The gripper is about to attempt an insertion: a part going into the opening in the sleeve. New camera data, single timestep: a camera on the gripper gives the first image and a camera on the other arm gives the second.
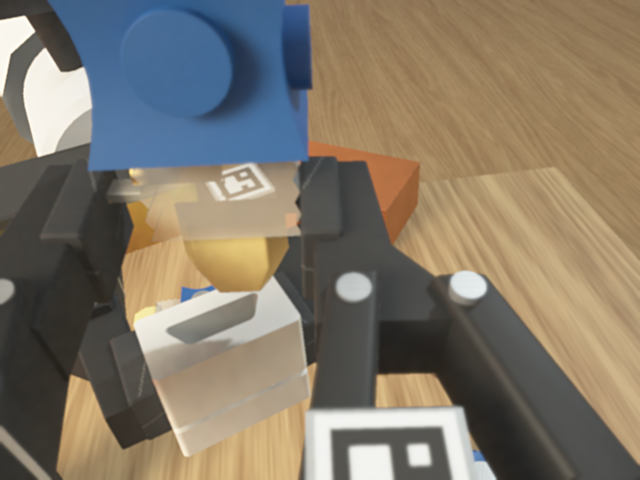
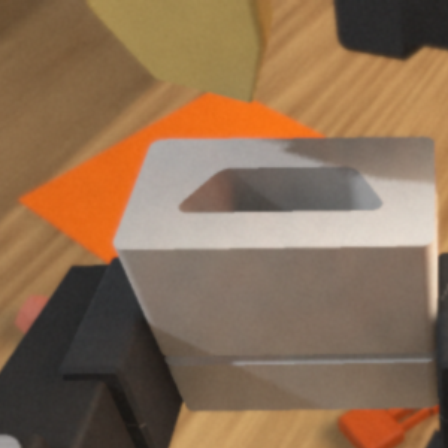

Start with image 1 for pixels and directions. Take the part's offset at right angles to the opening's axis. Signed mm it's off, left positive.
-6.2 mm

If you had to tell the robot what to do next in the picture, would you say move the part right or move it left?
I'd say move it left.

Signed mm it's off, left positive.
-6.2 mm

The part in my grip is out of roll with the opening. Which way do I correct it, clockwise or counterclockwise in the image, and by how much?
Counterclockwise, by 27°.

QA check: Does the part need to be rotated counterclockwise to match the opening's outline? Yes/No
Yes

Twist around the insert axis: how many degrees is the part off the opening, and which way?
27°, clockwise

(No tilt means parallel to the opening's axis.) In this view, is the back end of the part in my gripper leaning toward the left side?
No

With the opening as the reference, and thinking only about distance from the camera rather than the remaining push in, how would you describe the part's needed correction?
Further from the camera
